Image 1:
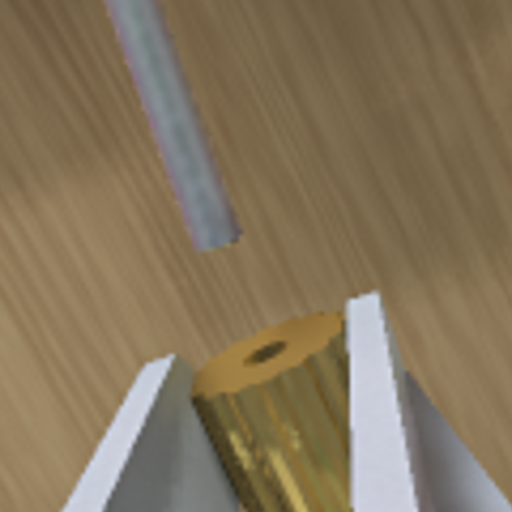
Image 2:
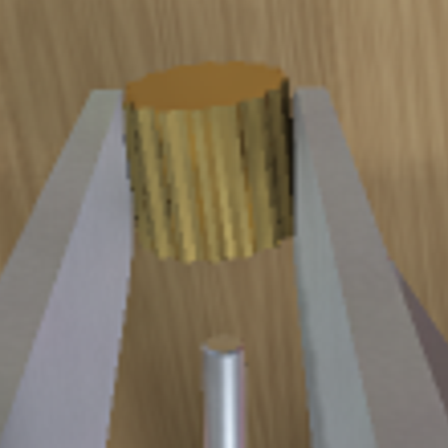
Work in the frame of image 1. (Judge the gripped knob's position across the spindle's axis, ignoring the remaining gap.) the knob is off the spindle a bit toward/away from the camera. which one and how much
away, 3.3 mm
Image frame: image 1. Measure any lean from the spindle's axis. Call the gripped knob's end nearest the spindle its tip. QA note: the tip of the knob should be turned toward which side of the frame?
Right
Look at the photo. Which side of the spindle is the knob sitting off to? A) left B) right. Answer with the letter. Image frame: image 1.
B
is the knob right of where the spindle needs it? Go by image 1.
yes
